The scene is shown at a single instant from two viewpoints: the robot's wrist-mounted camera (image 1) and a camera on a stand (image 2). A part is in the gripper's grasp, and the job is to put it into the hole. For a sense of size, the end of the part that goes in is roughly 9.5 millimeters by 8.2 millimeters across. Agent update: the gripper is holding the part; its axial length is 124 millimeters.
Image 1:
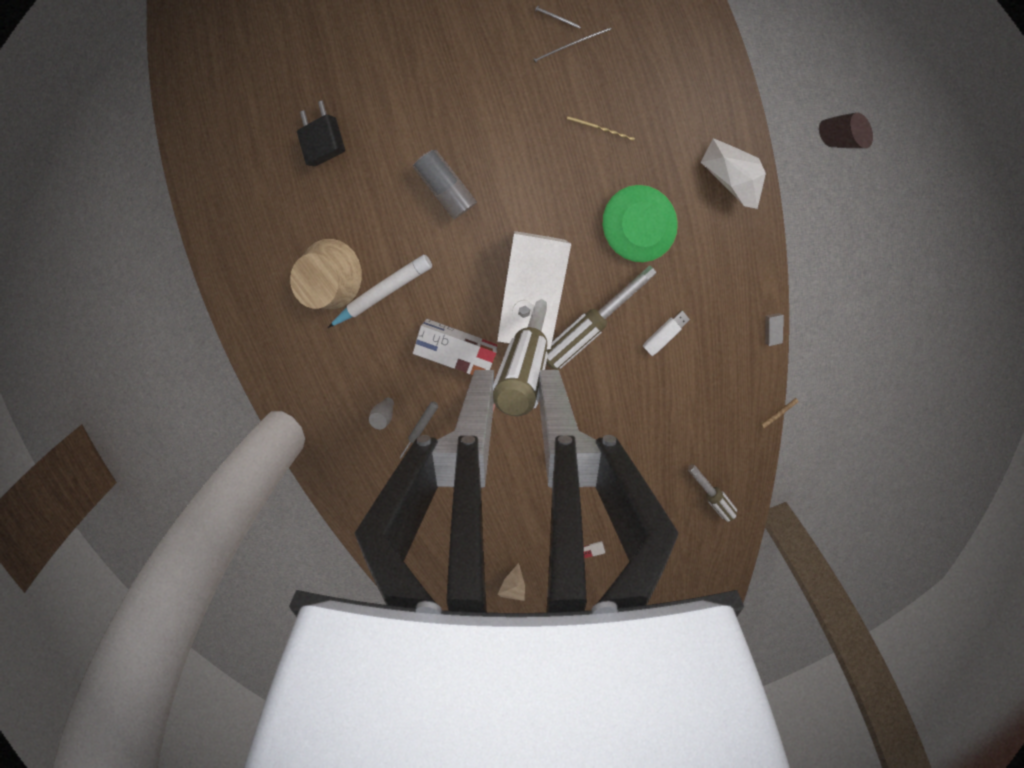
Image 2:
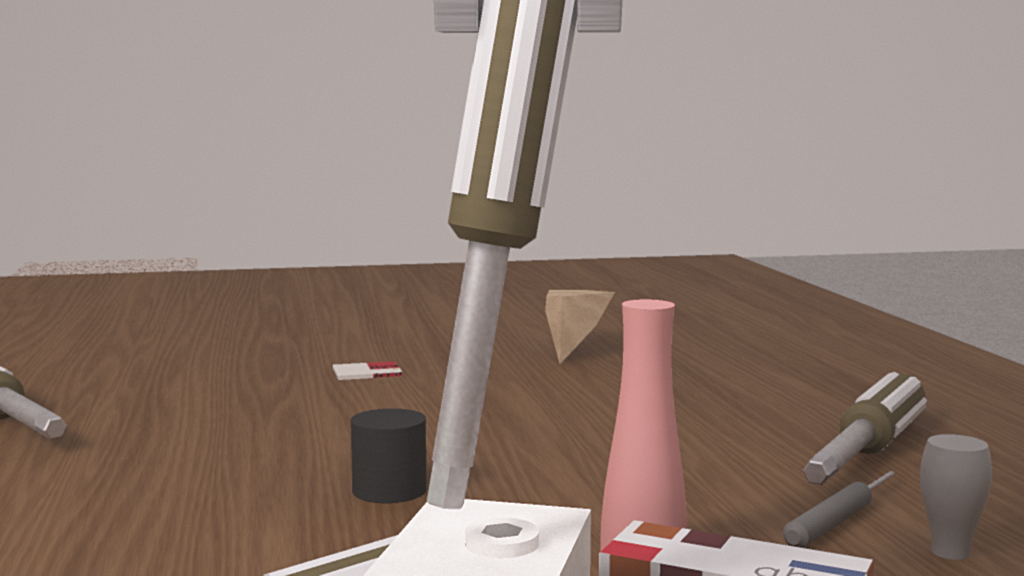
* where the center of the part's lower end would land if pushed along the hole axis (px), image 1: (540, 301)
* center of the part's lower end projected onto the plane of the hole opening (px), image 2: (445, 541)
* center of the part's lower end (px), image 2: (445, 504)
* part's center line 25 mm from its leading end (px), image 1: (537, 317)
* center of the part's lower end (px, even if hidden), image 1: (541, 304)
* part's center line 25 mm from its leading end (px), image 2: (463, 398)

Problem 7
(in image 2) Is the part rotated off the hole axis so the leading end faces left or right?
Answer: left

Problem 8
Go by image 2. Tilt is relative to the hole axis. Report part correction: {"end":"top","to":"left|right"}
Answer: {"end":"top","to":"left"}
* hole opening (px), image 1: (524, 311)

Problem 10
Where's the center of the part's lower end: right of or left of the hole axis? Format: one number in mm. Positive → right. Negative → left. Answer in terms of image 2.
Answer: -13.2

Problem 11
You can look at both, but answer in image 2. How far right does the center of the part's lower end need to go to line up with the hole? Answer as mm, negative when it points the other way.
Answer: 13.2
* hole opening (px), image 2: (502, 530)
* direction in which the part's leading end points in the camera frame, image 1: [0.16, -0.55, 0.82]

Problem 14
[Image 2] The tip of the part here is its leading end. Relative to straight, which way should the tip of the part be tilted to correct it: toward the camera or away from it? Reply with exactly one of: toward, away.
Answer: away

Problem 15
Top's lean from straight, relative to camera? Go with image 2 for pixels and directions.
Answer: 6° away from the camera.
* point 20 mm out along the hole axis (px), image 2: (502, 449)

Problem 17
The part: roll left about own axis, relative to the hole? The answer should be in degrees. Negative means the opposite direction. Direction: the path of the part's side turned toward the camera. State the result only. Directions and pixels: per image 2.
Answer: -9

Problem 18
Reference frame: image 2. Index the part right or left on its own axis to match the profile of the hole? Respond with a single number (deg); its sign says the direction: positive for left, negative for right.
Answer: 9
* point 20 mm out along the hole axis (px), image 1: (524, 319)

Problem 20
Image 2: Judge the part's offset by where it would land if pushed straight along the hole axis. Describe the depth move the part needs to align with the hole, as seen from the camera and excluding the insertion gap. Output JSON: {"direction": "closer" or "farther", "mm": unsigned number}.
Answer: {"direction": "farther", "mm": 6.8}

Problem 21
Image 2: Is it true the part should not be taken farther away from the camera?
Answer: No

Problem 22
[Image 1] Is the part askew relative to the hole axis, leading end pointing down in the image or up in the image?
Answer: up

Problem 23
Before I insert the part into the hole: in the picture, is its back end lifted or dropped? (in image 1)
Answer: Dropped
